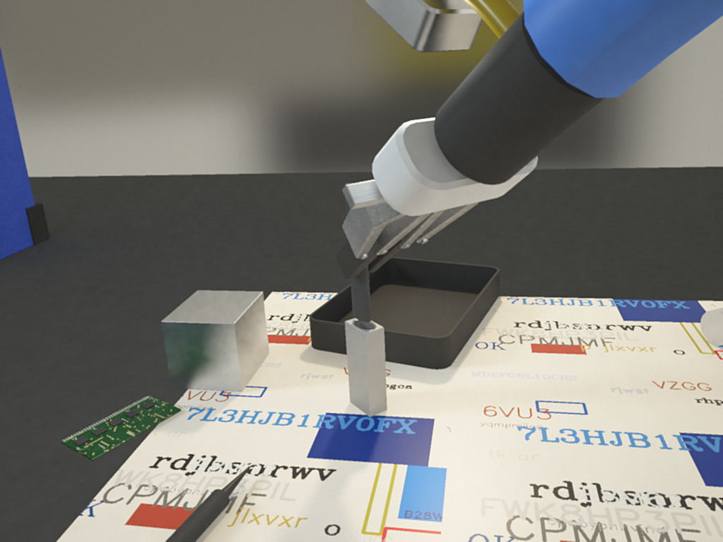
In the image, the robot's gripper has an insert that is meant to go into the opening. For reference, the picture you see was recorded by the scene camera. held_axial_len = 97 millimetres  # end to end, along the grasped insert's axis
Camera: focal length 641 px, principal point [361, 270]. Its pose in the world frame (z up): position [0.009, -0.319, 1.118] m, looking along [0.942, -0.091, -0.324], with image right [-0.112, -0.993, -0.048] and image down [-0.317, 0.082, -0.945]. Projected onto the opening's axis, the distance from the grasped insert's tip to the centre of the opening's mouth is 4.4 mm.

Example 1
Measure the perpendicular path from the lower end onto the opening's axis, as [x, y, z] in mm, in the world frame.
[0.3, -1.3, 0.0]
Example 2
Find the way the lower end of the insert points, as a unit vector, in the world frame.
[-0.03, -0.01, -1.00]
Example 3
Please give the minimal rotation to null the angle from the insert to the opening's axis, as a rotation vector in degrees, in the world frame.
[0, -2, 0]
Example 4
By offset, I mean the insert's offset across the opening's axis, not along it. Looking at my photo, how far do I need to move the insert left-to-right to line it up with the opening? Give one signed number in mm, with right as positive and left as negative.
+1 mm
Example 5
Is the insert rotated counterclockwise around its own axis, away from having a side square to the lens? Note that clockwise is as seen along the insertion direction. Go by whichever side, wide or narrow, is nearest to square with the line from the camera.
Yes
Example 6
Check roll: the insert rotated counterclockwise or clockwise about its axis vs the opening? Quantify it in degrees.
1 degree counterclockwise
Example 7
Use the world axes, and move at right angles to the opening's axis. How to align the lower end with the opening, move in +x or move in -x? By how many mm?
0 mm
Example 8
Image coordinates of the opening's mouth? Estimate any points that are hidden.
[364, 324]
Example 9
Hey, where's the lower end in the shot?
[362, 318]
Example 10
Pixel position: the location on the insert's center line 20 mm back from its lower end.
[360, 292]
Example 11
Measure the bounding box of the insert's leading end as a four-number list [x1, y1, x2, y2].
[354, 315, 370, 322]
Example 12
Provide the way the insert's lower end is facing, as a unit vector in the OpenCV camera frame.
[0.06, 0.95, 0.30]
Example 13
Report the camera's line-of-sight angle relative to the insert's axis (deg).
68
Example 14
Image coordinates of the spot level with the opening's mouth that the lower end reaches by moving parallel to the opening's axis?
[362, 324]
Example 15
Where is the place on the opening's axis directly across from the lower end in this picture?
[363, 318]
